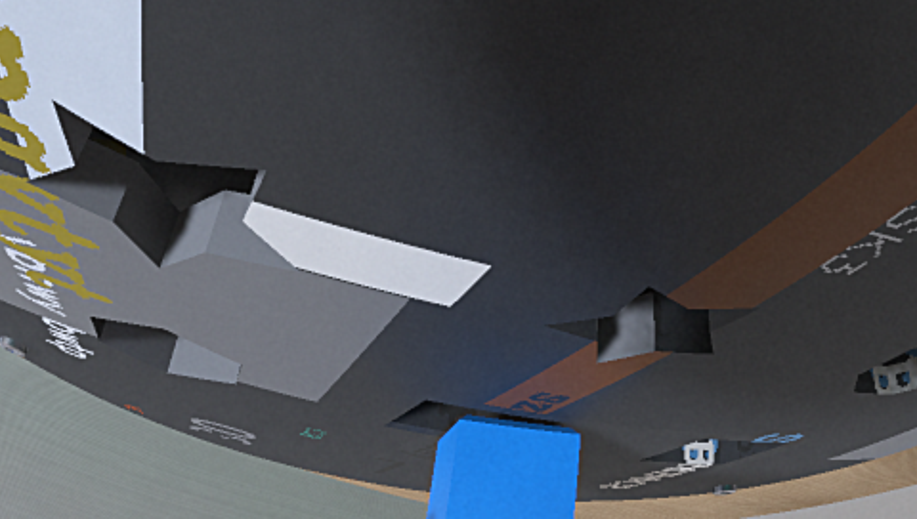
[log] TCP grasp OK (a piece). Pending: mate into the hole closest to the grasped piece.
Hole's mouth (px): [471, 426]
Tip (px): [506, 432]
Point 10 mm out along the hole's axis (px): [463, 497]
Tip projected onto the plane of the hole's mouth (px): [506, 430]

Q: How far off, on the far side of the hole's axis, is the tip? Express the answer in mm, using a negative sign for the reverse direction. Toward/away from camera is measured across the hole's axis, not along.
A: +0.6

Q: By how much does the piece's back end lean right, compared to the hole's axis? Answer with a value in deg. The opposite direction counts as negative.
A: -1

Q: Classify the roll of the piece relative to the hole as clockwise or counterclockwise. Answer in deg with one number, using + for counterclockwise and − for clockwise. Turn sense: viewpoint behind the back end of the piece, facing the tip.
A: +9

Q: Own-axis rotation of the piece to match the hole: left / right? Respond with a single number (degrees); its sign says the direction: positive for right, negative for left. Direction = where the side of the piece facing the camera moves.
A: +9

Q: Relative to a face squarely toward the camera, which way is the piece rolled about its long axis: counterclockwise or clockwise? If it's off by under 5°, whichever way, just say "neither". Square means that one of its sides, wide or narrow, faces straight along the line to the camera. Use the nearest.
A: Clockwise
